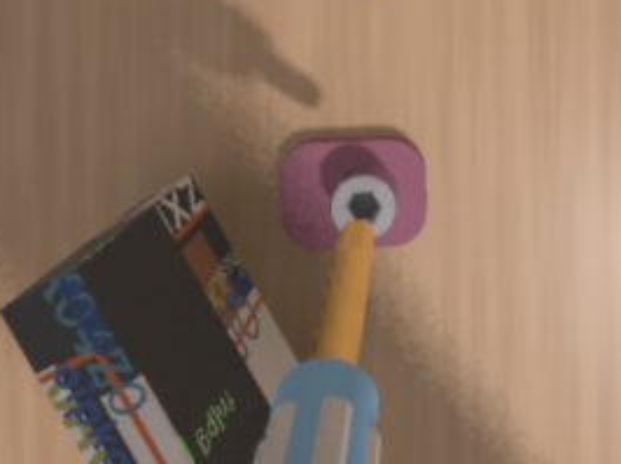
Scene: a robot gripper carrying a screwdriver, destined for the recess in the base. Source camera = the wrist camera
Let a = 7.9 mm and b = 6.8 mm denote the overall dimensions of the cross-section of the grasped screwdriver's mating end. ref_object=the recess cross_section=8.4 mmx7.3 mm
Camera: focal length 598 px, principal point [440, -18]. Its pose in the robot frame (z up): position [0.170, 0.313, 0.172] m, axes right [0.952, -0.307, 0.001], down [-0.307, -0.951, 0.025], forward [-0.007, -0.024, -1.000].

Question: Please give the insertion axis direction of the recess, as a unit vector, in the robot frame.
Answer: [0.00, 0.00, -1.00]
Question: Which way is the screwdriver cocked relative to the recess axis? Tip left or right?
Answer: left
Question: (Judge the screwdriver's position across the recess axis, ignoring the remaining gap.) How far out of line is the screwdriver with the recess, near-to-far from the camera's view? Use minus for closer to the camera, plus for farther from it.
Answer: -5.0 mm
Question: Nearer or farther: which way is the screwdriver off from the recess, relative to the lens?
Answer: Nearer
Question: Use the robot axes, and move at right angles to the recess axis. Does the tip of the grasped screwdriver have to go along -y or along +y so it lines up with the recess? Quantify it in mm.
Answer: 3.8 mm -y
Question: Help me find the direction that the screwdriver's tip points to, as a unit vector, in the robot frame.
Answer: [0.05, 0.21, -0.98]
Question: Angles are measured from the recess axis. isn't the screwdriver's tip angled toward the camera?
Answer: yes
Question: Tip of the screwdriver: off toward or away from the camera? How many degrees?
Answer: Toward, 11.8°
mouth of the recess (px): [363, 208]
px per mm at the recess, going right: 3.8
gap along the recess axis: 24.3 mm
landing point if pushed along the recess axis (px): [370, 191]
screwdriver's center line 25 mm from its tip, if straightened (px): [338, 292]
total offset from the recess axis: 5.0 mm
